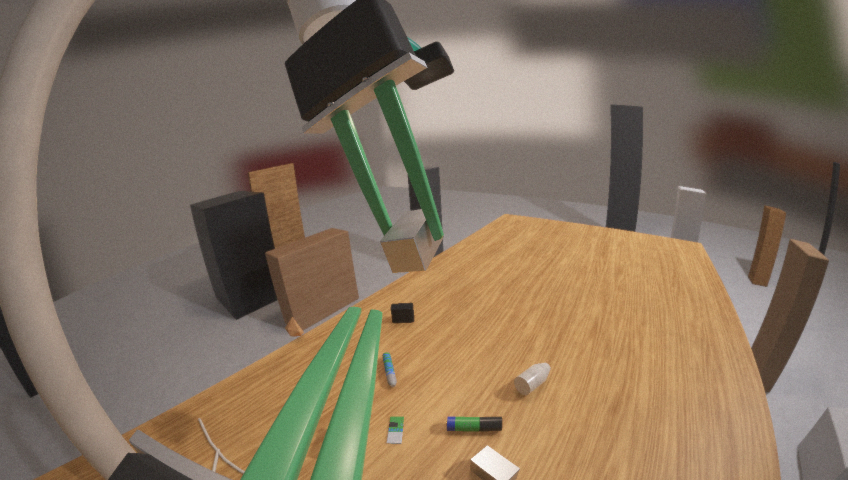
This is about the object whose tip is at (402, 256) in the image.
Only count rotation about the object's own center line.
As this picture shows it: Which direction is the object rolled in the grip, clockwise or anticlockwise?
clockwise
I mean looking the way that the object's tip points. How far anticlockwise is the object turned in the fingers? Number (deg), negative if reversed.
12
